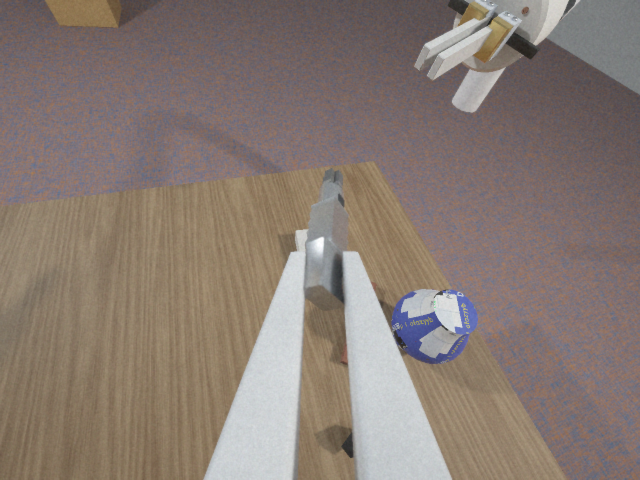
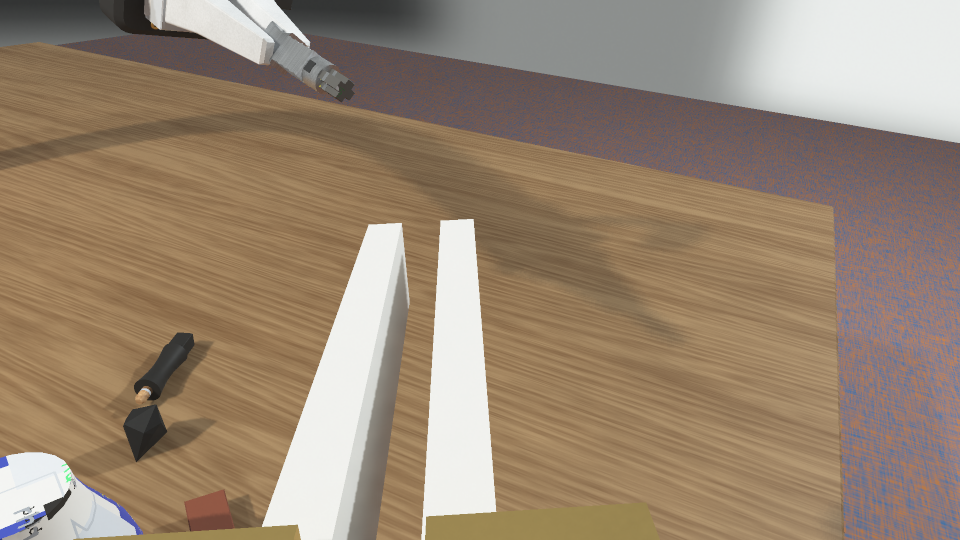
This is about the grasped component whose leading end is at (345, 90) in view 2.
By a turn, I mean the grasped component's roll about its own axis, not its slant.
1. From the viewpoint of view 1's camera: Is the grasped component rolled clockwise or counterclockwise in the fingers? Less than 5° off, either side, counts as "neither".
counterclockwise

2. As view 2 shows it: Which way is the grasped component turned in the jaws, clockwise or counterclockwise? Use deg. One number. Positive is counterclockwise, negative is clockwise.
-32
